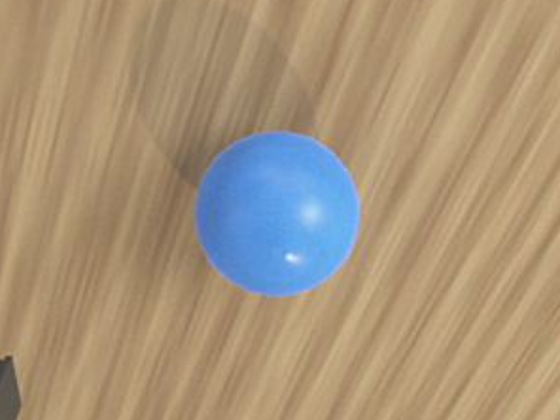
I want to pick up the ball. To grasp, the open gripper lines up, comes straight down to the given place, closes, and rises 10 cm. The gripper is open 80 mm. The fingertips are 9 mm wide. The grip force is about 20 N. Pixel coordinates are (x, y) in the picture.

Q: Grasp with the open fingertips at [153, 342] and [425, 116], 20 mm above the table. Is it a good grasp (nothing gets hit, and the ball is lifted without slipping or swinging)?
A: Yes.
